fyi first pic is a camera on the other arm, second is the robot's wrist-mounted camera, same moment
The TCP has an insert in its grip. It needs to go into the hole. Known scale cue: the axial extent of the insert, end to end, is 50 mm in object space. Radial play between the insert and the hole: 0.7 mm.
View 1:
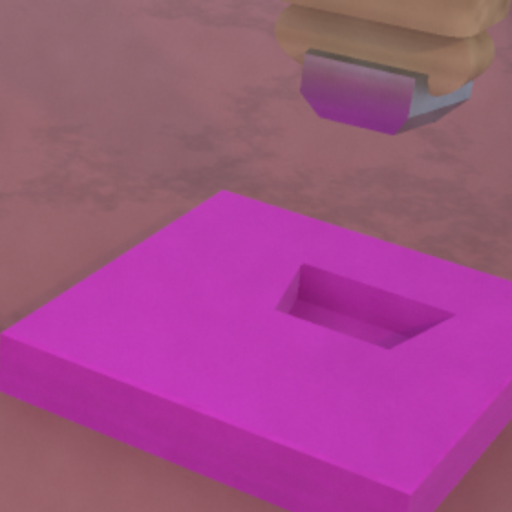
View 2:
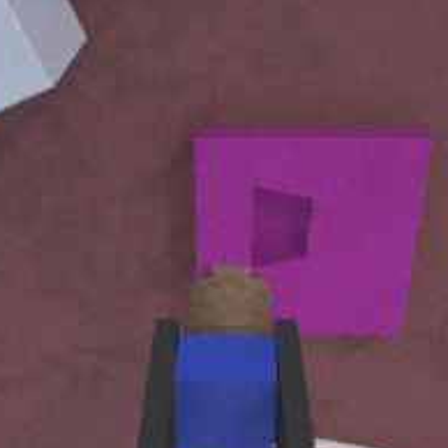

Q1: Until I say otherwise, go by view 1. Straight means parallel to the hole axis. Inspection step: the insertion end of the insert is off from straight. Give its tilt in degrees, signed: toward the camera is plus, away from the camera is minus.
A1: 3°

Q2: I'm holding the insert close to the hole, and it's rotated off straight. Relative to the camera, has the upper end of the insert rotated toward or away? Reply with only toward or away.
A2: away

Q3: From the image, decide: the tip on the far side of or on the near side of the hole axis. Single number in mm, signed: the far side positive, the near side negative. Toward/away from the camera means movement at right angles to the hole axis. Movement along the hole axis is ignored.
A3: 15.4

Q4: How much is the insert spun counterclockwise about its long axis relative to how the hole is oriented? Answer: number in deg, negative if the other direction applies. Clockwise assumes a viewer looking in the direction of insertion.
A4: 0

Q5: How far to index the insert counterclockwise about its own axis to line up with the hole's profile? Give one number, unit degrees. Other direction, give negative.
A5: 0
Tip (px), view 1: (370, 117)
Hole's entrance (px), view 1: (355, 308)
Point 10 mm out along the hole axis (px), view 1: (367, 243)
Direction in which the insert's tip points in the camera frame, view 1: [-0.05, 0.85, 0.52]
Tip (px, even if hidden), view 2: (232, 294)
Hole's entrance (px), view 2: (281, 228)
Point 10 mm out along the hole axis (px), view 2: (283, 245)
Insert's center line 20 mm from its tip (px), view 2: (230, 340)
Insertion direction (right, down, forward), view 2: [0.00, -0.58, 0.81]
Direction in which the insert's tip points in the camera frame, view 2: [0.04, -0.61, 0.79]
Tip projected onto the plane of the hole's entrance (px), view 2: (232, 254)
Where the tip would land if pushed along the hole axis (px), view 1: (345, 258)

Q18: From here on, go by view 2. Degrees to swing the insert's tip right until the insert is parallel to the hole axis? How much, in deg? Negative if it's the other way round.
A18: -2

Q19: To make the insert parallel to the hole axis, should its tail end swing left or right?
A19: Right

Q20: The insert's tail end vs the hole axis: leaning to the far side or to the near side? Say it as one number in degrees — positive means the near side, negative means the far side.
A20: -2

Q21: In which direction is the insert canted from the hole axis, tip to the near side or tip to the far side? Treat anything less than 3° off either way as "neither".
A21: neither
